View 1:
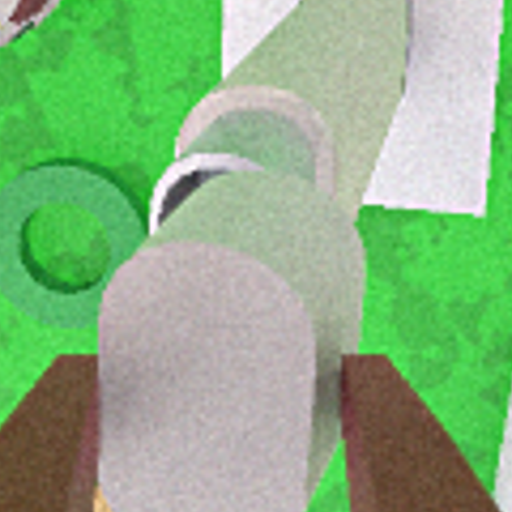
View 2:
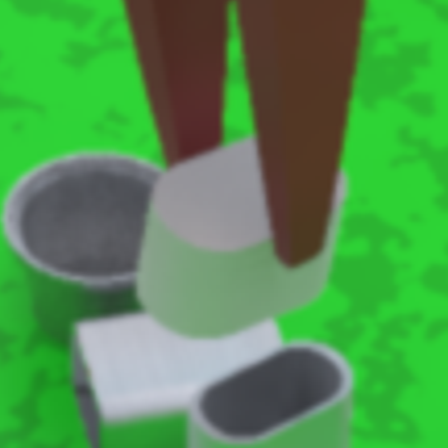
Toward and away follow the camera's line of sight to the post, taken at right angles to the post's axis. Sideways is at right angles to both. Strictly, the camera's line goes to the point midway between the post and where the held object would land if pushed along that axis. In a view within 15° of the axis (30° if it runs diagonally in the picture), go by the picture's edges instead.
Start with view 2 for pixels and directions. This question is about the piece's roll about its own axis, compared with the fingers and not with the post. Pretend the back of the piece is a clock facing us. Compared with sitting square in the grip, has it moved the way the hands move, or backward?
It has moved the way the hands move, 3°.

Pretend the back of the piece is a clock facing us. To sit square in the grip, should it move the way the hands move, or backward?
It should move backward, 3°.

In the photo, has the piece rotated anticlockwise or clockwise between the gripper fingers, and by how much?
It has rotated 3° clockwise between the fingers.

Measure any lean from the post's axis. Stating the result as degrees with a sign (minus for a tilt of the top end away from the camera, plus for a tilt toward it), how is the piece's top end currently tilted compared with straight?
+2°

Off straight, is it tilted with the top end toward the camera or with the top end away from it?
Top toward

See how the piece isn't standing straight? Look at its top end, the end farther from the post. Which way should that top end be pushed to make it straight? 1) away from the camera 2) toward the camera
1

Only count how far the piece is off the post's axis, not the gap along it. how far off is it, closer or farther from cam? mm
farther, 4.2 mm

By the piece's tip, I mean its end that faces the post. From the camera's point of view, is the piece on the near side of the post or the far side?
The far side.

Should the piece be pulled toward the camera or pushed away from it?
pulled

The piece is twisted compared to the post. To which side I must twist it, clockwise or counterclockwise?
Counterclockwise

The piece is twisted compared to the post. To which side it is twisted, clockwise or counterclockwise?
Clockwise

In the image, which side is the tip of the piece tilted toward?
Left

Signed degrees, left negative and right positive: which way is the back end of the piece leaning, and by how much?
+7°

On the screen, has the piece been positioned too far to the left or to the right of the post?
It has been positioned too far to the left.

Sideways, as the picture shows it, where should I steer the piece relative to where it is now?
Further right
